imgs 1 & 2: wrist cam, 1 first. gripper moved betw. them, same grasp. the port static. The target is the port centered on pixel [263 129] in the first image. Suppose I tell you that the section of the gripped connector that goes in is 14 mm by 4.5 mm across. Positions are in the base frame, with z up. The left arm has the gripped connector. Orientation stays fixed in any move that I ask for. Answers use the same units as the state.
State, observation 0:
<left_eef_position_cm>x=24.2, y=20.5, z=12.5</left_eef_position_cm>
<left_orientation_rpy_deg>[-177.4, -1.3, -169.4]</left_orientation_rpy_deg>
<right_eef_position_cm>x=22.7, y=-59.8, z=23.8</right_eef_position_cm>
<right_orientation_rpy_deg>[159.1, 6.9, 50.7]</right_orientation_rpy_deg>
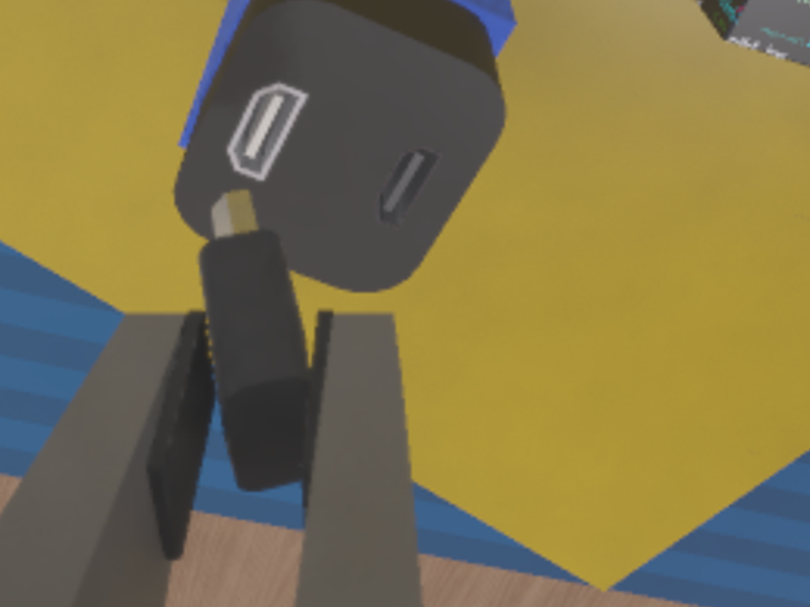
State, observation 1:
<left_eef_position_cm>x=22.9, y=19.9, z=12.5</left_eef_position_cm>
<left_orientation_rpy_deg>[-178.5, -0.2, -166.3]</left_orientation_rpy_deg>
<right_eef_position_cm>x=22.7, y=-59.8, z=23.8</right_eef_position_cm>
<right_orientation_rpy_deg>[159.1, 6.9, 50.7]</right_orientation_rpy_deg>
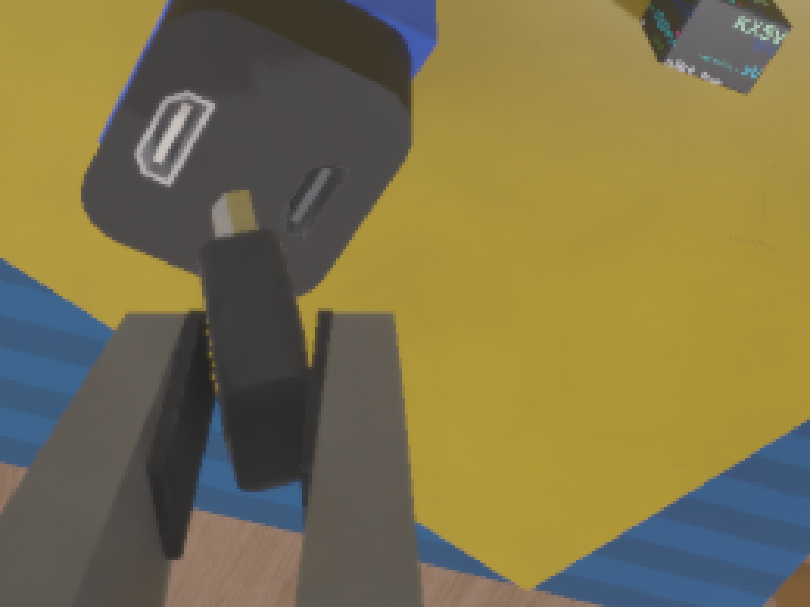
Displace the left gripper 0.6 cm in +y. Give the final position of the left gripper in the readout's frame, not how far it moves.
x=22.9, y=20.5, z=12.5
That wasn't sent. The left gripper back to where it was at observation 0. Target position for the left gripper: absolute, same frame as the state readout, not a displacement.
x=24.2, y=20.5, z=12.5
